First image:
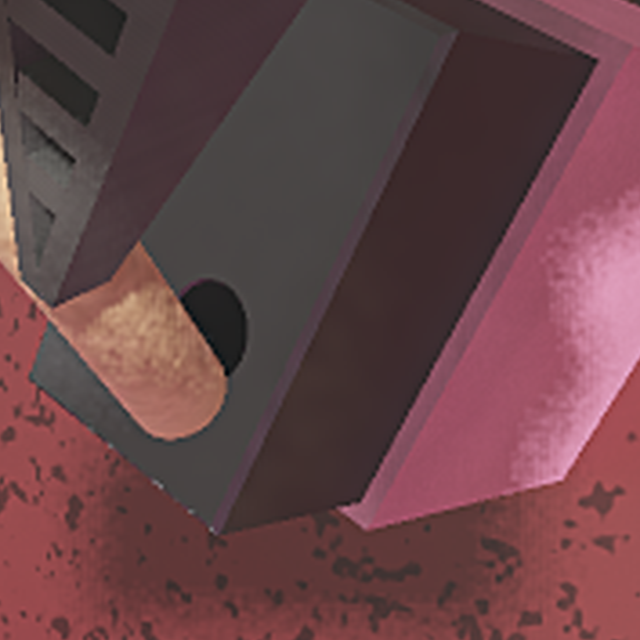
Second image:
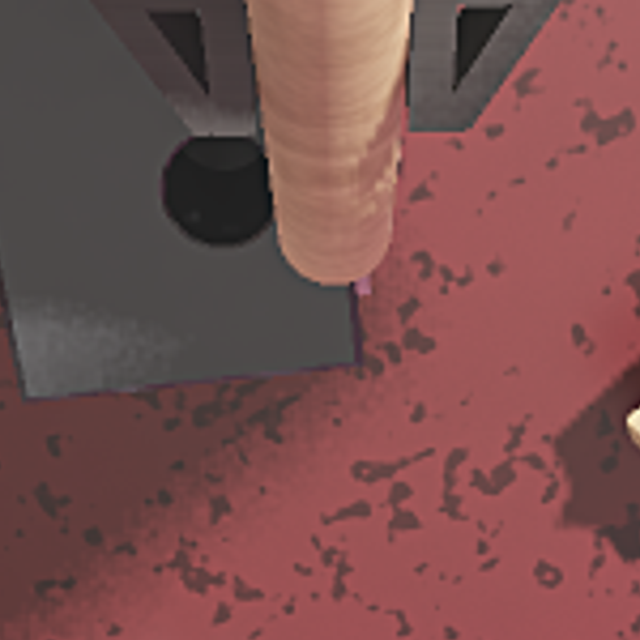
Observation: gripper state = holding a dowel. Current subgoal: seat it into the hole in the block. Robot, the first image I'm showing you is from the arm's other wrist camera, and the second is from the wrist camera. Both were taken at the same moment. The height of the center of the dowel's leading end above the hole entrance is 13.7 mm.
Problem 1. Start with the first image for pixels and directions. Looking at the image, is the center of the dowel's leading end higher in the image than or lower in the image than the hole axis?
lower
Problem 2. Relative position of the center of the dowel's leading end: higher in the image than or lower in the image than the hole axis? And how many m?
lower, 0.0053 m
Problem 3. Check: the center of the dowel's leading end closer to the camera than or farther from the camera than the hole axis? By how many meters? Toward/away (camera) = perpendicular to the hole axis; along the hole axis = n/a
closer, 0.0073 m
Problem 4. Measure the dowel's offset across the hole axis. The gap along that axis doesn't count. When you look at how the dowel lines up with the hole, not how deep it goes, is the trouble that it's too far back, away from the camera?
No
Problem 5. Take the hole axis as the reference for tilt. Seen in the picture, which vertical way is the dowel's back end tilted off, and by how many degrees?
Up, 27.5°
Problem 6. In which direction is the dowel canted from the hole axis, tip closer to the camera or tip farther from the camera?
farther
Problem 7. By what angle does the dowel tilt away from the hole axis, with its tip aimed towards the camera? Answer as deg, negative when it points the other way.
-20.8
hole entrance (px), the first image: [206, 332]
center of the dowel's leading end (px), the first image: [178, 392]
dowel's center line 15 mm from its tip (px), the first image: [117, 312]
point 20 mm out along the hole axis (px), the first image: [65, 341]
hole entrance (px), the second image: [221, 190]
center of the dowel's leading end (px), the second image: [334, 228]
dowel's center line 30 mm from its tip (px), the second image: [330, 71]
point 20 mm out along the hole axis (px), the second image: [219, 261]
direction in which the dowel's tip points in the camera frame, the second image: [-0.02, 0.06, 1.00]
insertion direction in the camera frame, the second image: [-0.08, -0.50, 0.86]
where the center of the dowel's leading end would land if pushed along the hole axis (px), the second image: [326, 183]
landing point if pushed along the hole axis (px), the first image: [269, 381]
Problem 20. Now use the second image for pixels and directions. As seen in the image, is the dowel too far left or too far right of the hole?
Too far right
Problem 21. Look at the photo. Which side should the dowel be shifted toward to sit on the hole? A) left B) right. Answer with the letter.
A
